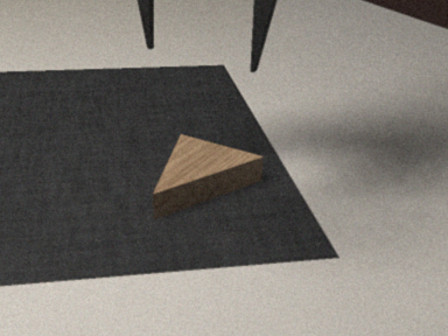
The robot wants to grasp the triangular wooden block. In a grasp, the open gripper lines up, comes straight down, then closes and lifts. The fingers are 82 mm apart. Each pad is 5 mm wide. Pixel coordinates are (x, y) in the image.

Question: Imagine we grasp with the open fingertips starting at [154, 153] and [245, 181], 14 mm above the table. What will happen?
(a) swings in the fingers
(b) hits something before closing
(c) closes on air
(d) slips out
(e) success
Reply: e
